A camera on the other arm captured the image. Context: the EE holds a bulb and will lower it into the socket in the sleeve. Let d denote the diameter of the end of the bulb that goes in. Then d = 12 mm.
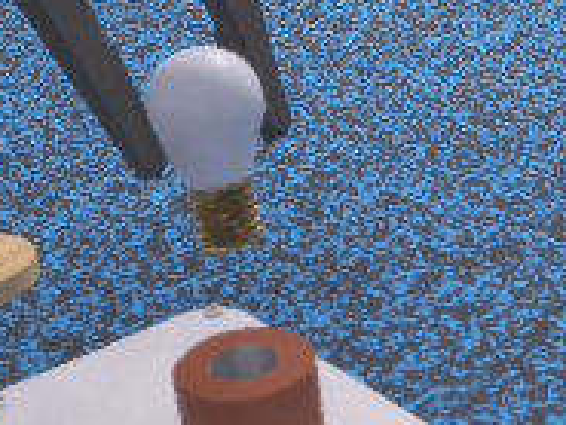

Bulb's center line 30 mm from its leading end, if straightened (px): (207, 82)
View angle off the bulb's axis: 72°
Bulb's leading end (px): (231, 241)
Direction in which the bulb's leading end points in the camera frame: [0.16, 0.95, 0.26]
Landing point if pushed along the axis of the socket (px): (248, 352)
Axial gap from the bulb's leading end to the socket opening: 23 mm

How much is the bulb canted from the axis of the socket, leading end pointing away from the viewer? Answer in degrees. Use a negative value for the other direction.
-7

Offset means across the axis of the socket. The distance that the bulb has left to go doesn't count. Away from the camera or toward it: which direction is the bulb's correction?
Toward the camera.
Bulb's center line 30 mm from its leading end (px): (198, 78)

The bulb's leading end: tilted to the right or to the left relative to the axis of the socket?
Right
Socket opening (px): (243, 362)
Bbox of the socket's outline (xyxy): [208, 343, 279, 381]
